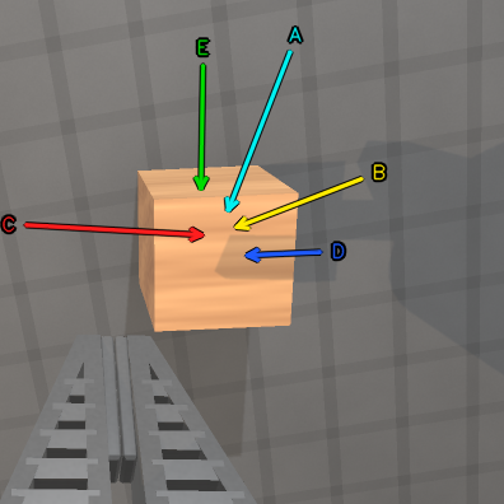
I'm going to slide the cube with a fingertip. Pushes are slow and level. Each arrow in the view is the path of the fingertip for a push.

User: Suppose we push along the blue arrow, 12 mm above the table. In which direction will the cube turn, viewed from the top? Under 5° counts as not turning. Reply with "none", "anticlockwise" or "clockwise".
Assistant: clockwise

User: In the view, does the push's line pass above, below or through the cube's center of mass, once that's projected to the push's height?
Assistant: Below it

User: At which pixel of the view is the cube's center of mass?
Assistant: (209, 243)

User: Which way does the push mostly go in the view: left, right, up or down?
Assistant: left
